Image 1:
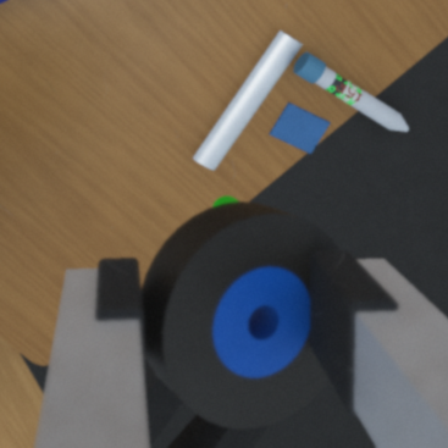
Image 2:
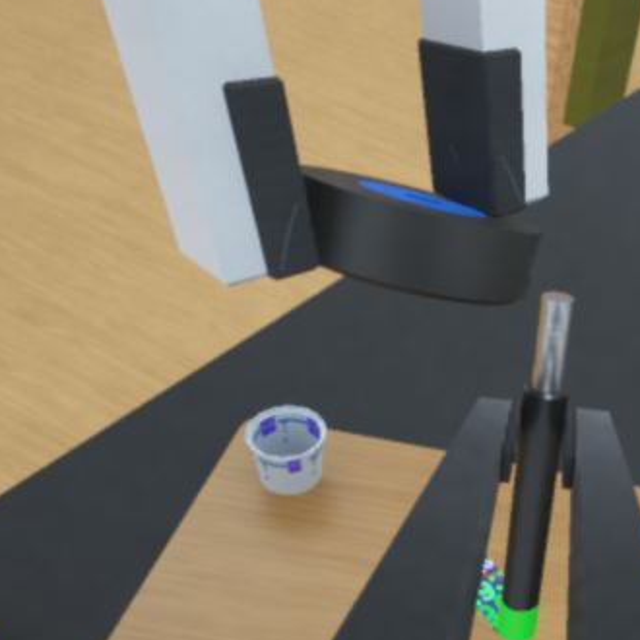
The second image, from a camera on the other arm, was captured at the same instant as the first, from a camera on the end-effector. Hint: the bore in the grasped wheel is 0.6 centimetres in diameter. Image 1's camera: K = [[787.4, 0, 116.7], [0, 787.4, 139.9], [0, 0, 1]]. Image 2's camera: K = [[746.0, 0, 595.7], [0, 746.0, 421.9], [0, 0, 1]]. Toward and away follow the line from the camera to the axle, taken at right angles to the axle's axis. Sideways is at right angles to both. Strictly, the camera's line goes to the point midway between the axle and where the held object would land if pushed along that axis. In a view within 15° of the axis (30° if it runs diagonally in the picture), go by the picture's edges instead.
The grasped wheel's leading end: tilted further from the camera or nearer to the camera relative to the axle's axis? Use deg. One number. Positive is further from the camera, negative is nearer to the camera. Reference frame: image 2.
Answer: -7
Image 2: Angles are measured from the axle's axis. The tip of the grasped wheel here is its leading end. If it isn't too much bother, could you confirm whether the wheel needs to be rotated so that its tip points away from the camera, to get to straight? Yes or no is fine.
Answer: Yes
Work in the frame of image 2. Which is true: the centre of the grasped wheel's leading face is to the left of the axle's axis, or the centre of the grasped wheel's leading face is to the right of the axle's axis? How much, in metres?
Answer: left, 0.0246 m
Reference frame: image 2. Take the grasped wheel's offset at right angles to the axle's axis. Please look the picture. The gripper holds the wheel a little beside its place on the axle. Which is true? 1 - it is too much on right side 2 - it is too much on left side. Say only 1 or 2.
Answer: 2
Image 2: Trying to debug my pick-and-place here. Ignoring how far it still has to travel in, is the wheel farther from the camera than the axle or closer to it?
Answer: Closer
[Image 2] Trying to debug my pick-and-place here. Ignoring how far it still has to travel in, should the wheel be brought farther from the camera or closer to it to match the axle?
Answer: Farther
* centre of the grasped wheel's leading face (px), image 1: (230, 302)
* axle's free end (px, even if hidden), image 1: (355, 306)
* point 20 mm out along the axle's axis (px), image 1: (412, 348)
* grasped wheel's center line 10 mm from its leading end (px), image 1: (260, 320)
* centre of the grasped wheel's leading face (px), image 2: (409, 269)
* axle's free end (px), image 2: (558, 297)
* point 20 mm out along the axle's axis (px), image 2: (572, 182)
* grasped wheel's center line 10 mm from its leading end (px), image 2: (422, 205)
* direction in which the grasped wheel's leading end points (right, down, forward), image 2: [-0.27, 0.92, 0.30]
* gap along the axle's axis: 0.0058 m
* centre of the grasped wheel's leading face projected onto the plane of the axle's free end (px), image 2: (408, 305)
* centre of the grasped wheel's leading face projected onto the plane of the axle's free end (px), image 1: (220, 291)
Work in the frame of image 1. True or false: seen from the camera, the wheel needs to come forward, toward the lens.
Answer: False
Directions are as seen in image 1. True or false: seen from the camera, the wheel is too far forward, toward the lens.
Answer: True
